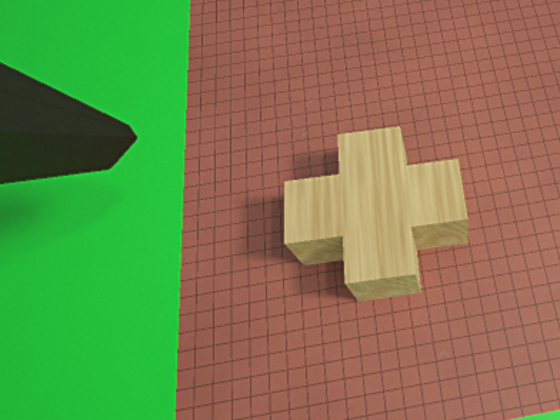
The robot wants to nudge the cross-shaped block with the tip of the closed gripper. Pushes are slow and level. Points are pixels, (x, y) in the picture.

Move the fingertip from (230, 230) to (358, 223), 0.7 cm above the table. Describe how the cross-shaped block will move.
It slides along with almost no turn.
